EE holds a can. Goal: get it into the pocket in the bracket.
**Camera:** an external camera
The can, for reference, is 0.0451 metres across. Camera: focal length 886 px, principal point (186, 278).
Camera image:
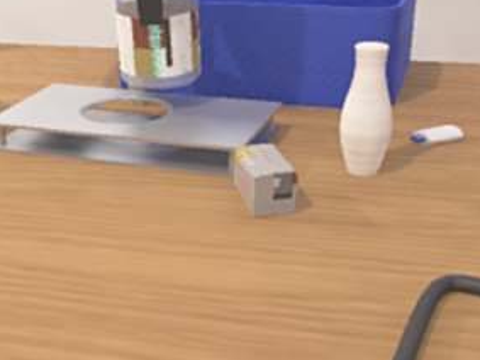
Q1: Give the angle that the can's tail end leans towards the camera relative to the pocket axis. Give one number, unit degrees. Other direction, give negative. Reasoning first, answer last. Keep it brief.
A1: If it were straight, the can would be seen about 75° from end-on
It's seen about 71° from end-on
Its tail end leans 75 - 71 = 4° closer to the camera, so its bottom points farther from the camera
=> 4
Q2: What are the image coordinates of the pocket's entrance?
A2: (125, 109)
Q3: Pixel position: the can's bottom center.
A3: (161, 76)
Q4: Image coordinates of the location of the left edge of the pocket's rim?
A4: (82, 111)
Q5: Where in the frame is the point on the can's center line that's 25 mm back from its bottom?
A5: (158, 33)
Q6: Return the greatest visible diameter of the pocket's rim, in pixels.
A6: 86 px
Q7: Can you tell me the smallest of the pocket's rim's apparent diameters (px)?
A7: 26 px
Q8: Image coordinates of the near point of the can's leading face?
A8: (162, 89)
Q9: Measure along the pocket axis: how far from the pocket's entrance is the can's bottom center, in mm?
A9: 14.1 mm
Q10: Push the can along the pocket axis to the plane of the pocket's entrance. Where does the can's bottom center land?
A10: (162, 101)
